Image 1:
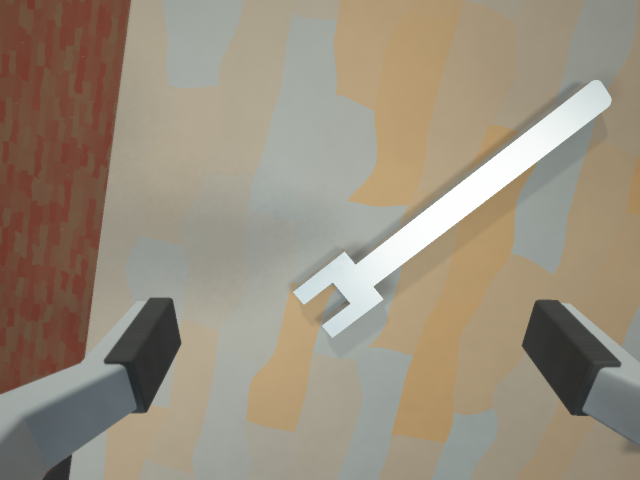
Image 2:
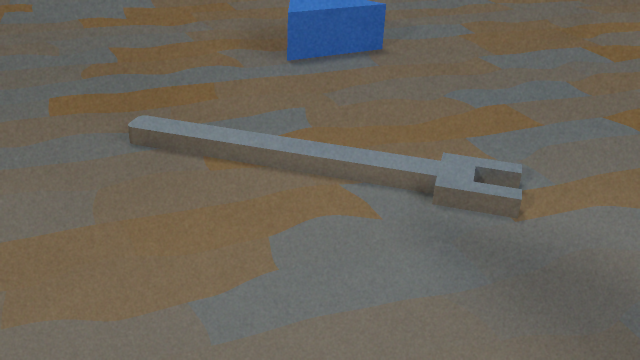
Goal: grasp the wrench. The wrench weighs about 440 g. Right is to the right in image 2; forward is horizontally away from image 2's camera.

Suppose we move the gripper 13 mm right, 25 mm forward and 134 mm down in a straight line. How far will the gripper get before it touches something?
All the way
